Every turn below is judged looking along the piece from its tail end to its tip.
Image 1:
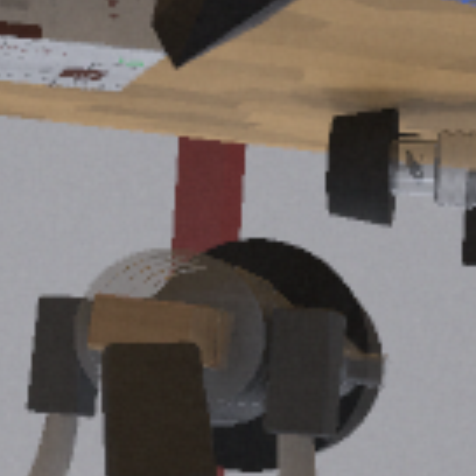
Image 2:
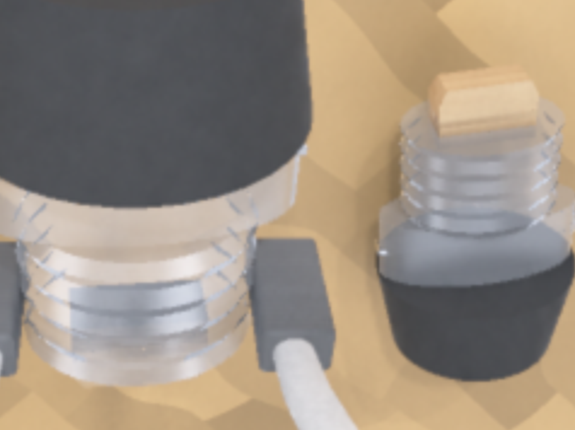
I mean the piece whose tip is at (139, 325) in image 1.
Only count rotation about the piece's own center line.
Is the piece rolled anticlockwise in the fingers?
yes
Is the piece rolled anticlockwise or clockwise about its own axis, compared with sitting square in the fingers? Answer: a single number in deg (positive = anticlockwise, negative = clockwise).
4
